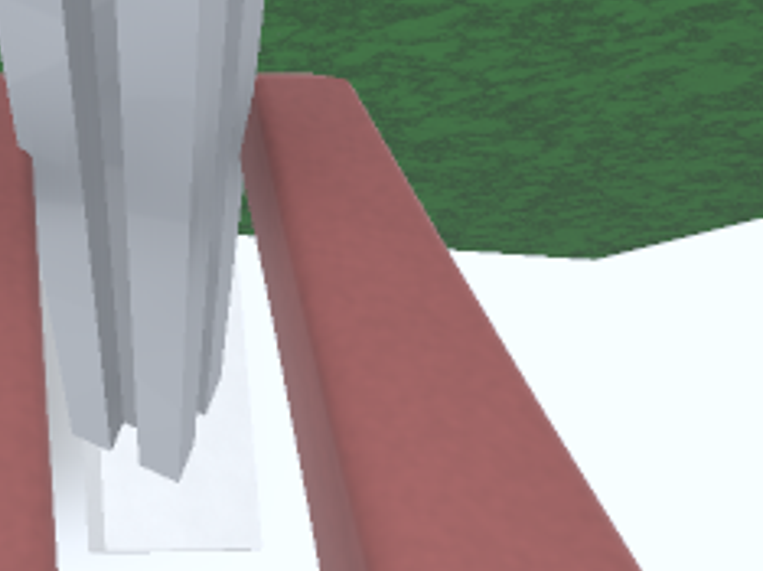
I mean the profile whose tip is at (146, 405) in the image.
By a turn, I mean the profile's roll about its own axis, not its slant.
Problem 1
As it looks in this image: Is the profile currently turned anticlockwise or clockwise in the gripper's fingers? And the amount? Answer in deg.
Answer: 26° clockwise
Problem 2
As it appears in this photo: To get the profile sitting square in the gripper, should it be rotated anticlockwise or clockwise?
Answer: Anticlockwise
